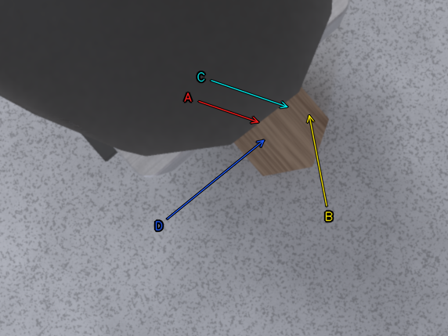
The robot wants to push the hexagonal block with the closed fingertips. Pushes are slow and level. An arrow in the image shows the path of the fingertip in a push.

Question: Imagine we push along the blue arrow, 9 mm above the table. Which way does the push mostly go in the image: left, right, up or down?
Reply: right

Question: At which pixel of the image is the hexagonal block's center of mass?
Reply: (279, 128)

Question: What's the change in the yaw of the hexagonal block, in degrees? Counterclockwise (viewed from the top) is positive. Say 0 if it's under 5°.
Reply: 0
